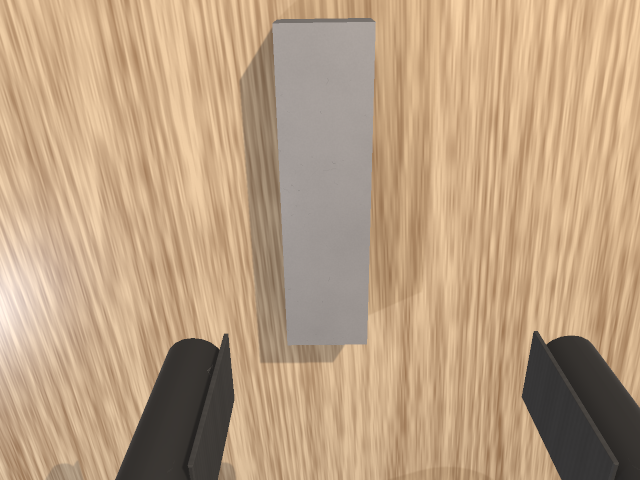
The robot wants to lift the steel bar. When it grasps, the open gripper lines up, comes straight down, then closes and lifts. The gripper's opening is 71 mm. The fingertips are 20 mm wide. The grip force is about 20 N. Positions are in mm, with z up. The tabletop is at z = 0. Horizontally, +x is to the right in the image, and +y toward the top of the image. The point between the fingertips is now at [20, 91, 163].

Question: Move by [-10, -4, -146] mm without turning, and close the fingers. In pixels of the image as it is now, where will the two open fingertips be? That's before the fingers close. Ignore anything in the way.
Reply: [256, 182] and [404, 181]

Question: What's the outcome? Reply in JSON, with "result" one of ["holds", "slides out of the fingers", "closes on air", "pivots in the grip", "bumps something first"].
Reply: {"result": "holds"}

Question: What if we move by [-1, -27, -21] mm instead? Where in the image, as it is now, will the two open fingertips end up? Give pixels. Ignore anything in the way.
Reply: [243, 394] and [483, 393]

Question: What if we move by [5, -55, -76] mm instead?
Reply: [280, 358] and [455, 356]
